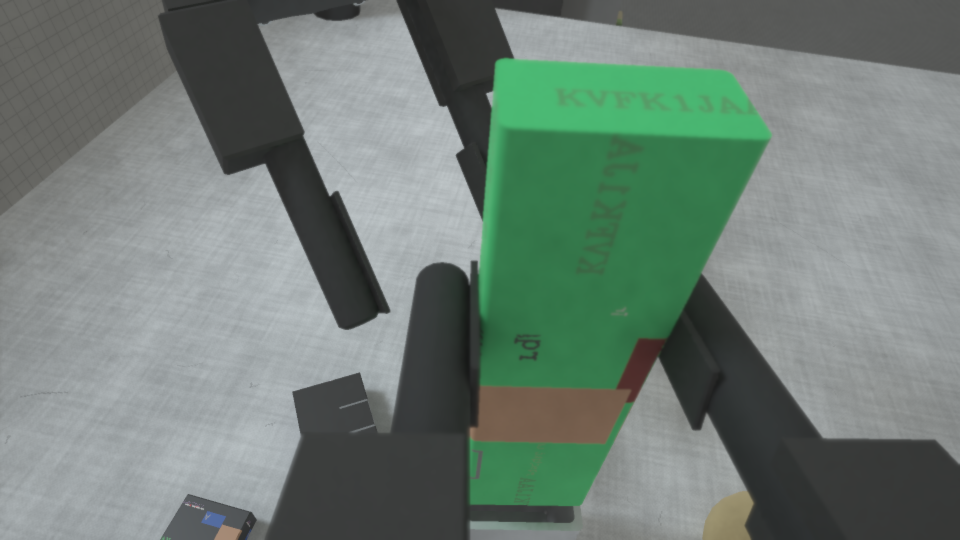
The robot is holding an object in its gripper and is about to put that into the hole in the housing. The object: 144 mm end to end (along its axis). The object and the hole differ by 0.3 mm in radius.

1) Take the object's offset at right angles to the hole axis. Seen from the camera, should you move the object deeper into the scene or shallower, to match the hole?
Shallower
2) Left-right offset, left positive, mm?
-1.2 mm
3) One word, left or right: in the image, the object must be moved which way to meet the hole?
left
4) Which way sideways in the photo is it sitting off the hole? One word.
right
